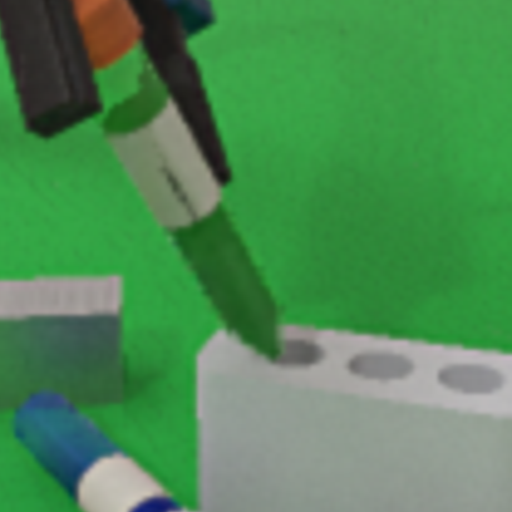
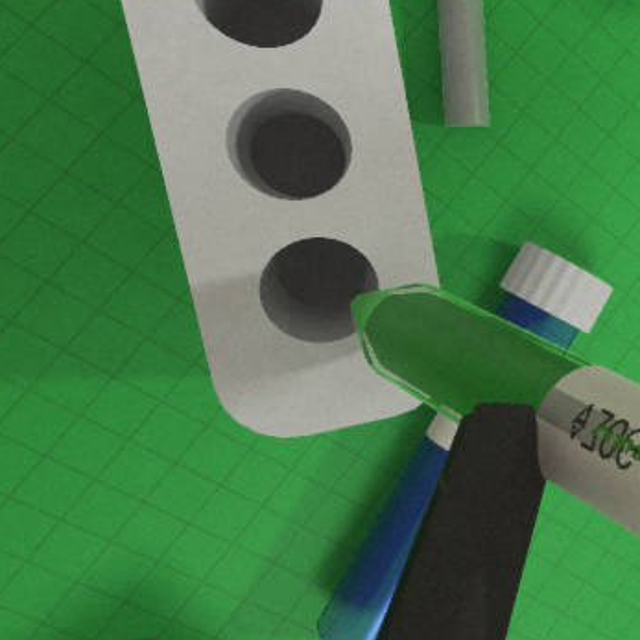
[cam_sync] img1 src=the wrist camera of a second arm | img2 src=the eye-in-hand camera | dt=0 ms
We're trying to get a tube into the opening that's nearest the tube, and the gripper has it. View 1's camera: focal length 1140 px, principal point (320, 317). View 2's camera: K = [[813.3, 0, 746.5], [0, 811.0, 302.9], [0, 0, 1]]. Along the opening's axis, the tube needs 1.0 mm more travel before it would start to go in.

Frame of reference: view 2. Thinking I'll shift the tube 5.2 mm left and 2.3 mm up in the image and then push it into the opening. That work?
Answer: Not yet. Tilt the tube's back end 26° left and 13° up in the image, pivoting on its leading end. Then make that move, and guide it straight in.
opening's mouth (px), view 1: (293, 353)
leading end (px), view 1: (274, 355)
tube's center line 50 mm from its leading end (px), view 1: (179, 189)
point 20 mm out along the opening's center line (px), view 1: (294, 271)
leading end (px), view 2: (362, 304)
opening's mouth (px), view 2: (321, 290)
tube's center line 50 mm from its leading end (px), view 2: (601, 436)
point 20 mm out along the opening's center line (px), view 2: (320, 308)
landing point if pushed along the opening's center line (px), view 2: (361, 304)
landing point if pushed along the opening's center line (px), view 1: (274, 360)

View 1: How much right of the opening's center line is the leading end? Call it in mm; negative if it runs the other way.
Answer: -4.2

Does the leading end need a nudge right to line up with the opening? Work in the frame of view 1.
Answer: yes
